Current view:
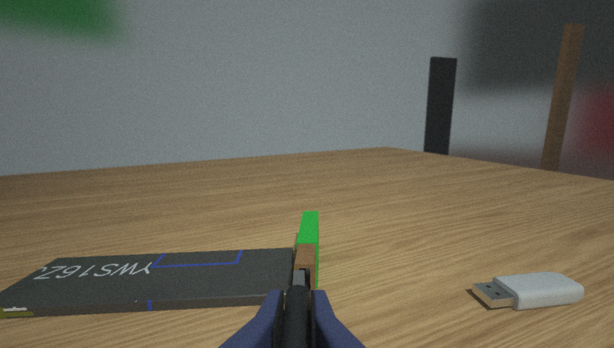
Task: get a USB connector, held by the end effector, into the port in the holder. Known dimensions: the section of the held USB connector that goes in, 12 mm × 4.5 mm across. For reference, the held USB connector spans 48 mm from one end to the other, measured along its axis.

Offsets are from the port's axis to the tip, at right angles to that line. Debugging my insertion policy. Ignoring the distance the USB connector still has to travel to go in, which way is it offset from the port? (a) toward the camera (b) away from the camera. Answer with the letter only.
a

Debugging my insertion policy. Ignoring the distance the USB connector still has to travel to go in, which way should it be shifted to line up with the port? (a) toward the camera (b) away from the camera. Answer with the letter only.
b

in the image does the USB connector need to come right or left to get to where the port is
right

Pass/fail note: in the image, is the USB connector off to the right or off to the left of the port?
Off to the left

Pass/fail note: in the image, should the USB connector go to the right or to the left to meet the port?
To the right

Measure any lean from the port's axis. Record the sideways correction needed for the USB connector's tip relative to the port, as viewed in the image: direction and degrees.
Right, 3.6°

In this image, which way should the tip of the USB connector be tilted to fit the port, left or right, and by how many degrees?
Right, 3.6 degrees

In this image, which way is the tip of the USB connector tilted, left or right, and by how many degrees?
Left, 3.6 degrees
